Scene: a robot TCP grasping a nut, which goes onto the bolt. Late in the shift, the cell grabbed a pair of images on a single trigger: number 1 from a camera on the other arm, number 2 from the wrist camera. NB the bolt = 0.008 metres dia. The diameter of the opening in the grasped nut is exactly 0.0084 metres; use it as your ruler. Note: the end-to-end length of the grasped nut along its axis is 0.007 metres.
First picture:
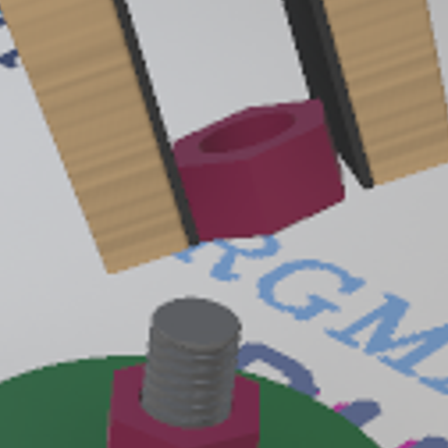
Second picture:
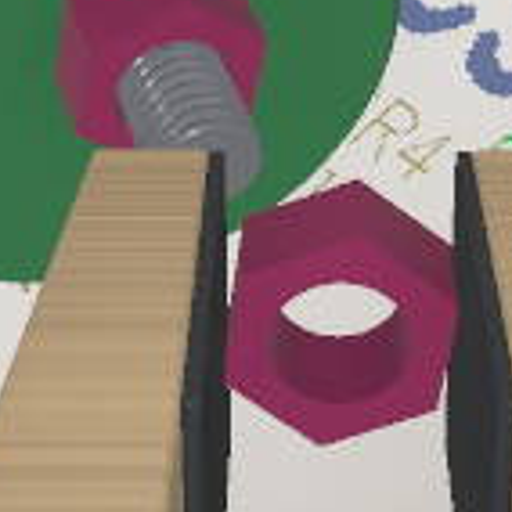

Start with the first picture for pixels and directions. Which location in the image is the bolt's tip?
(196,320)
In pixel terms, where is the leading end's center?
(269,208)
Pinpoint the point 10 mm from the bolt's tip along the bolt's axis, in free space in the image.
(210,220)
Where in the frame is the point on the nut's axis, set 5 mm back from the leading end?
(253,152)
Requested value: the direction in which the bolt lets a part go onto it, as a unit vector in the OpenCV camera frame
[-0.05, 0.79, 0.61]
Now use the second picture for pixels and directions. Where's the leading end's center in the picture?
(338,279)
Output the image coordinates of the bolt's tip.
(209,169)
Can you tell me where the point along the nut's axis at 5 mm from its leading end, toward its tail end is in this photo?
(339,326)
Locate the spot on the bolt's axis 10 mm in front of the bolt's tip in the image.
(258,280)
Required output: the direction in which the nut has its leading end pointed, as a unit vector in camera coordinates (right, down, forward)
[0.00, -0.38, 0.92]
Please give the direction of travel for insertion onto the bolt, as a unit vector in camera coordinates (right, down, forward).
[-0.34, -0.59, 0.73]
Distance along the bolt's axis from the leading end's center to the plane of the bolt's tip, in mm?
11.3 mm
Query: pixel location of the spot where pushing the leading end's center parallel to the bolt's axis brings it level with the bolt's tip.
(277,156)
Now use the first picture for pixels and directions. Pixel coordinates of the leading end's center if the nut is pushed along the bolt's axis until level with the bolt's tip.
(252,322)
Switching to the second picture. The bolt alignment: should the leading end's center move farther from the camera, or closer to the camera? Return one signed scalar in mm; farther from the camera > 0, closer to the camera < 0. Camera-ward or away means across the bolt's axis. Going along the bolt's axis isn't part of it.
-1.8
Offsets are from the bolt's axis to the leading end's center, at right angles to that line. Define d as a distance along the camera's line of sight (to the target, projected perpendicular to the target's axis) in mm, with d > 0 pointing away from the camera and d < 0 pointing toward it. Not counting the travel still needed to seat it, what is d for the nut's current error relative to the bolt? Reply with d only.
1.8
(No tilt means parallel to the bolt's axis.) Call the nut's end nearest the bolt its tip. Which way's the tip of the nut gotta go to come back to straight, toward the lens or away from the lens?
Toward
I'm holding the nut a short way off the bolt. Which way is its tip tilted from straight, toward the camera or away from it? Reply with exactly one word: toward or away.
away
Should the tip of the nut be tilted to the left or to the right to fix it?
The tip should be tilted to the left.
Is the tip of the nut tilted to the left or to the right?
The tip is tilted to the right.
